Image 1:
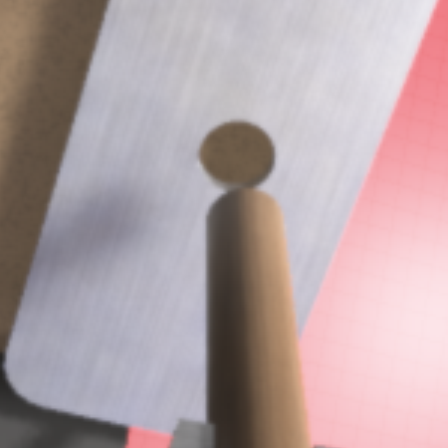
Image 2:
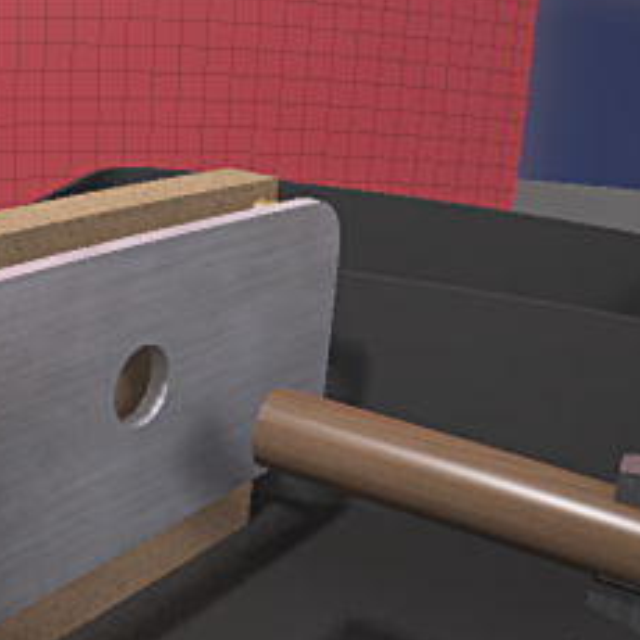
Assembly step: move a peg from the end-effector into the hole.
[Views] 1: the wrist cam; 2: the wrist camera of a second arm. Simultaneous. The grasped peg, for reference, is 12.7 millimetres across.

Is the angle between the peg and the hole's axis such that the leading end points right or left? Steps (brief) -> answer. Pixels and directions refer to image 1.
Leading end at [244, 221]
50 mm back along its center line: [257, 434]
If it were straight, that would be at [273, 403]
The difference has a component of 20.0 px left
At about 8.22 px/mm, that's 20.0 / 8.22 = 2.4 mm
Its back end leans asin(2.4 / 50) = 3° that way, so its leading end points right
Final answer: right
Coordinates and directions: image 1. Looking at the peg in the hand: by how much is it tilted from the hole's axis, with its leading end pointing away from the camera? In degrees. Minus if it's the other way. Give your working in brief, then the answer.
Leading end at [244, 221]
50 mm back along its center line: [257, 434]
If it were straight, that would be at [273, 403]
The difference has a component of 29.0 px away from the camera
At about 6.79 px/mm, that's 29.0 / 6.79 = 4.3 mm
Its back end leans asin(4.3 / 50) = 5° that way, so its leading end points toward the camera
Final answer: -5
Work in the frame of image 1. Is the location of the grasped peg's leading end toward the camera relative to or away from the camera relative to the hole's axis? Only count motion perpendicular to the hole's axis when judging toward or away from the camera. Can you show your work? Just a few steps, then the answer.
Image 1: leading end at [244, 221], hole at [237, 157]
Image 2: leading end at [271, 426], hole at [142, 386]
Let g be the gap along the axis, d the offset away from image 1's camera, and s the offset to the right in image 1
s ≈ -0.4 mm
In image 1 it looks 10.6 mm out along the axis: 0.39 g + 0.92 d = 10.6
In image 2 it looks 20.7 mm out along the axis: 0.81 g + 0.35 d - 0.47 s = 20.7
Solving: g = 24.9 mm, d = 1.0 mm
Final answer: away
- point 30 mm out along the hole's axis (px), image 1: [248, 230]
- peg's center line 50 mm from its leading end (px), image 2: [587, 525]
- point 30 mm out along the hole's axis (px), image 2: [296, 439]
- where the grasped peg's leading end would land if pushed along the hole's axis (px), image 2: [146, 384]
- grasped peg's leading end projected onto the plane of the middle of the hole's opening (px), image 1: [235, 162]
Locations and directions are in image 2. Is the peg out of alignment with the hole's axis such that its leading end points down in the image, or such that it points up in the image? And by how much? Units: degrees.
down, 2°
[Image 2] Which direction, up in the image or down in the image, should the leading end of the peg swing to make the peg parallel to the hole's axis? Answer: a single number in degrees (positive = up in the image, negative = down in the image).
2
